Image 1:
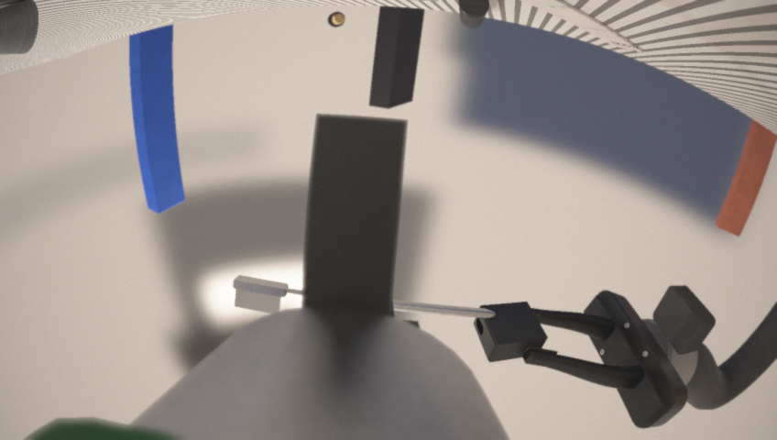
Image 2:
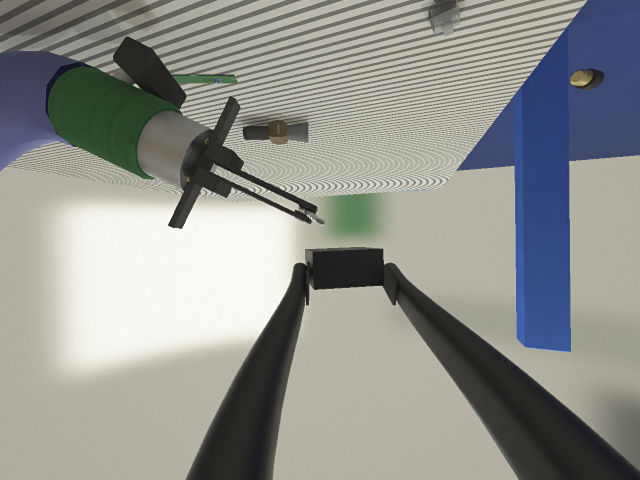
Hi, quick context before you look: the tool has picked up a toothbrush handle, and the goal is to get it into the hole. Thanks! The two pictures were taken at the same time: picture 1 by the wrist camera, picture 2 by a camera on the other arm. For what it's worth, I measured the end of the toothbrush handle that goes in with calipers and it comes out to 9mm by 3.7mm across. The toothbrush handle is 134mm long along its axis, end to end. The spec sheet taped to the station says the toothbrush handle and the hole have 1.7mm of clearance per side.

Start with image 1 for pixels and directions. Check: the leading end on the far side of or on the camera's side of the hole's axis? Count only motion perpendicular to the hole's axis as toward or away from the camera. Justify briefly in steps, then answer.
Image 1: leading end at [492, 313], hole at [479, 326]
Image 2: leading end at [320, 221], hole at [344, 262]
Let g be the gap along the axis, d the offset away from image 1's camera, and s the offset downward in image 1
s ≈ -6.8 mm
In image 1 it looks -7.6 mm out along the axis: 0.92 g + 0.4 d + 0.01 s = -7.6
In image 2 it looks 20.8 mm out along the axis: 0.25 g - 0.86 d + 0.45 s = 20.8
Solving: g = 3.4 mm, d = -26.7 mm
So: Camera's side
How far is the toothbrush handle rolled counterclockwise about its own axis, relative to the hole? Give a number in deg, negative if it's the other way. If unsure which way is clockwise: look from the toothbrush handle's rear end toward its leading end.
28
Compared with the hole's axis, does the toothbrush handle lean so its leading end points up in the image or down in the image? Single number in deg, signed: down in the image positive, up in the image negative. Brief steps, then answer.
Leading end at [492, 313]
50 mm back along its center line: [406, 306]
If it were straight, that would be at [402, 319]
The difference has a component of 12.3 px up in the image
At about 1.98 px/mm, that's 12.3 / 1.98 = 6.2 mm
Its rear end leans asin(6.2 / 50) = 7° that way, so its leading end points down in the image
So: 7
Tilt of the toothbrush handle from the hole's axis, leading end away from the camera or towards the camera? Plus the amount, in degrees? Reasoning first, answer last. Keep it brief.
If it were straight, the toothbrush handle would be seen about 64° from end-on
It's seen about 58° from end-on
Its rear end leans 64 - 58 = 6° towards the camera, so its leading end points away from the camera
So: 6° away
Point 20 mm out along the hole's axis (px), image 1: [449, 328]
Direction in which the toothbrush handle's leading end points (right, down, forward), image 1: [0.96, 0.17, 0.22]
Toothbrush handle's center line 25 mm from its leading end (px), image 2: [315, 217]
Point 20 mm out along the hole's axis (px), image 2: [336, 260]
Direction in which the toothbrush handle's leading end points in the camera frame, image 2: [0.12, 0.15, -0.98]
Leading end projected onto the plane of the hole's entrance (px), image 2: [321, 221]
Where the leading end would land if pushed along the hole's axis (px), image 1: [498, 313]
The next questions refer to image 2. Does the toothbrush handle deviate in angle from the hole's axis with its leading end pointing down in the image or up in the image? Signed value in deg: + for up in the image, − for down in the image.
-10
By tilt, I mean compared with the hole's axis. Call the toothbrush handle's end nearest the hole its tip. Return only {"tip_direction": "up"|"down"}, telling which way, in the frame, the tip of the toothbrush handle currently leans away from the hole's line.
{"tip_direction": "down"}
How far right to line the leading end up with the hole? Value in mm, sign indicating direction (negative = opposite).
13.5
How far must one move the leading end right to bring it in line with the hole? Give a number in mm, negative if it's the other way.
13.5
